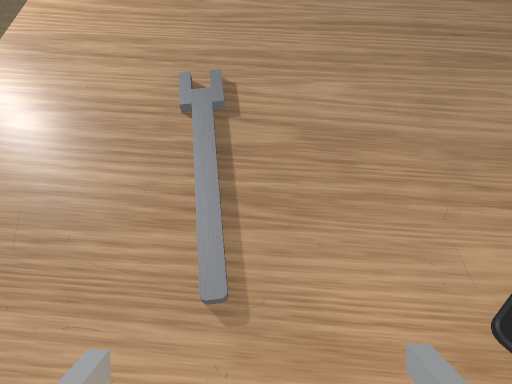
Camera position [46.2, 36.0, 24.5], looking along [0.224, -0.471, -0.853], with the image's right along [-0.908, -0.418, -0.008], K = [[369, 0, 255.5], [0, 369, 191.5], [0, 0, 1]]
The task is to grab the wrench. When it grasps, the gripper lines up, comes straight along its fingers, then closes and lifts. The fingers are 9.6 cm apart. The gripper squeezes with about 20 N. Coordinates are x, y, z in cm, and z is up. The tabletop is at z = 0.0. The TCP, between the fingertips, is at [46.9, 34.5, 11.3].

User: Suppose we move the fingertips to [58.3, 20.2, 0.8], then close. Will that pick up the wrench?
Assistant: Yes

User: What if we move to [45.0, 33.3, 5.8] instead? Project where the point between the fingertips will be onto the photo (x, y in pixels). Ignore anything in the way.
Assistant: [306, 366]

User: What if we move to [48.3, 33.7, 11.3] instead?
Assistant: [231, 317]
